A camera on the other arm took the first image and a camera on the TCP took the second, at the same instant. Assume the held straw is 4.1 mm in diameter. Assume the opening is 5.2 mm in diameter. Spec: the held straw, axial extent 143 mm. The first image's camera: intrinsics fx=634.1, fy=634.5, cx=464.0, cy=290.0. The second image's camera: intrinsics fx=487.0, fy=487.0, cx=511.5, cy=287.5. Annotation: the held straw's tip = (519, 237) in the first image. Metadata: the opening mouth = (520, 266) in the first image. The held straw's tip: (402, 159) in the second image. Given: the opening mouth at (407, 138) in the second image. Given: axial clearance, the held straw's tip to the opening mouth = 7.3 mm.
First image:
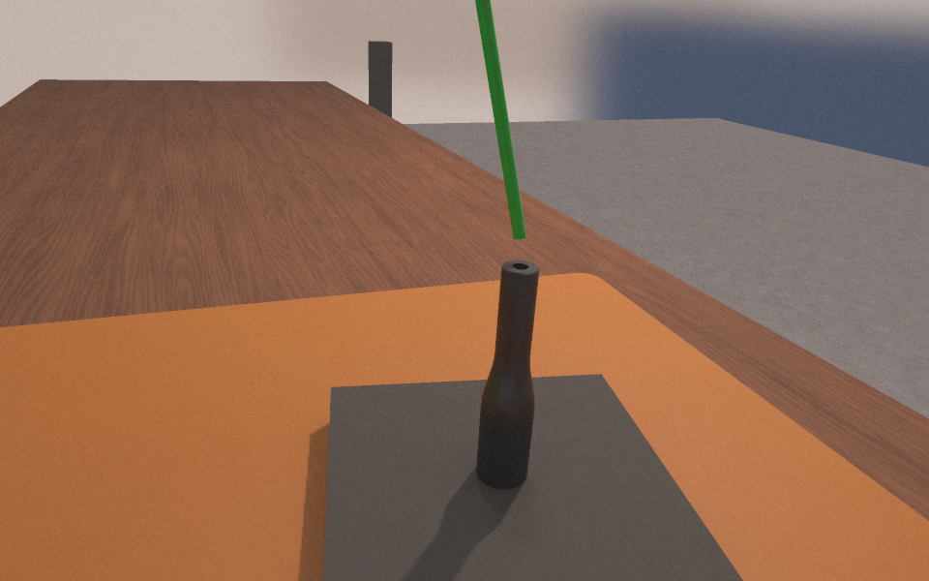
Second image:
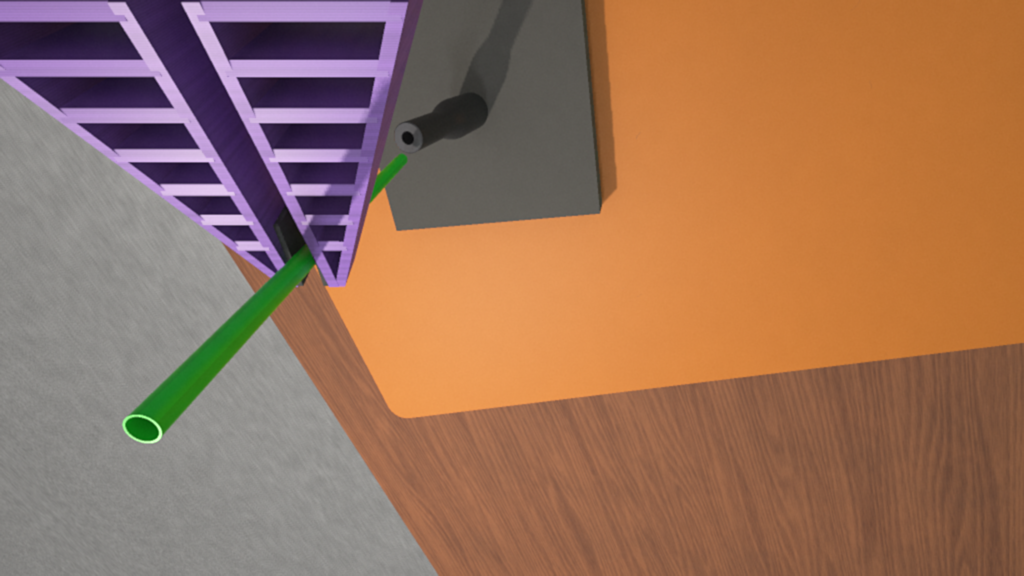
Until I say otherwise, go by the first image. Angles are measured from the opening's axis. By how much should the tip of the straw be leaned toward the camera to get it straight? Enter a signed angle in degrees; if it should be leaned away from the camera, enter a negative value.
2°
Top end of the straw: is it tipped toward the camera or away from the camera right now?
toward
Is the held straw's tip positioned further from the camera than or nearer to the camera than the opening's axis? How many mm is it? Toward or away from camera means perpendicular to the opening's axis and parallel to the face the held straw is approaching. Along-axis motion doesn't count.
Further, 6.3 mm
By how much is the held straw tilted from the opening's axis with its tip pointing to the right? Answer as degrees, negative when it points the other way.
+13
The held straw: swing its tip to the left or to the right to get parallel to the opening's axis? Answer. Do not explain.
Left
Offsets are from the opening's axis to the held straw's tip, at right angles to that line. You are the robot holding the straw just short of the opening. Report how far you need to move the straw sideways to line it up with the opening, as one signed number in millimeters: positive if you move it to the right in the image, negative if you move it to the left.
+1.1 mm
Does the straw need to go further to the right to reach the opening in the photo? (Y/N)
Y
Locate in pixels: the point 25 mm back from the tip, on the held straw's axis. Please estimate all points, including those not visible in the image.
(507, 159)
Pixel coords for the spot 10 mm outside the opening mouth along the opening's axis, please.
(523, 235)
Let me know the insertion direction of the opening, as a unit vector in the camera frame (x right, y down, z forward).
[-0.05, 0.91, 0.41]
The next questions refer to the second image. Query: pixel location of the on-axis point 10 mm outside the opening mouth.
(396, 142)
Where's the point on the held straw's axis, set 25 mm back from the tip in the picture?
(386, 175)
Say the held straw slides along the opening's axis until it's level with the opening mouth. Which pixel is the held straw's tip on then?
(410, 155)
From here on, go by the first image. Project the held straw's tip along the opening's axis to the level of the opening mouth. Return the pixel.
(517, 258)
